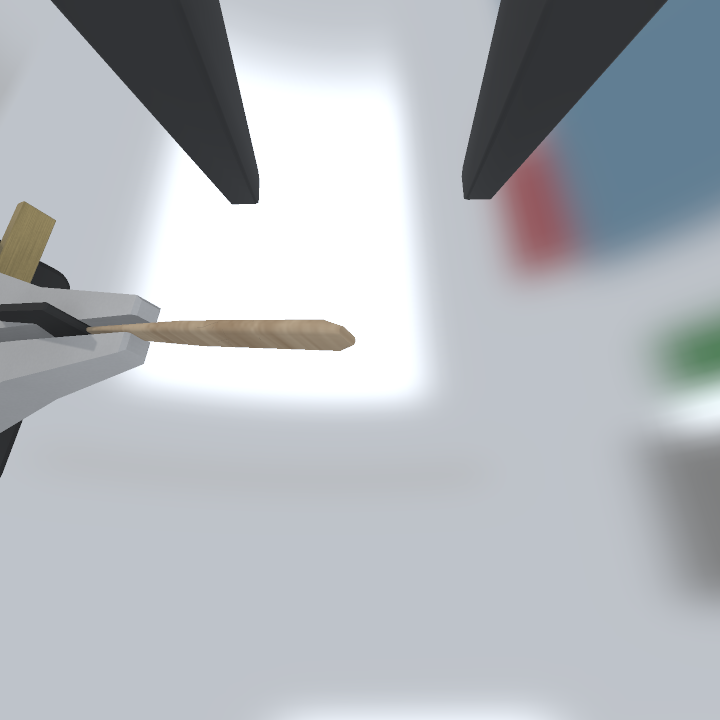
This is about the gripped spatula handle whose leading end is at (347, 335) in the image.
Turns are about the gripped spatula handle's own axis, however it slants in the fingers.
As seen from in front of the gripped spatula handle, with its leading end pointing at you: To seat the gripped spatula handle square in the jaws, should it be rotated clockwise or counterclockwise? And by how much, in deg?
Counterclockwise, 3.8°

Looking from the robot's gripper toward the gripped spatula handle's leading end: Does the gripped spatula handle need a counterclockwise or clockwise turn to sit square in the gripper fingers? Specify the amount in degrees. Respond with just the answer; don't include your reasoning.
Clockwise, 3.8°

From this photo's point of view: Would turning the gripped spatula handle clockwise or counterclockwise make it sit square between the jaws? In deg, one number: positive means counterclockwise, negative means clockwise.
3.8
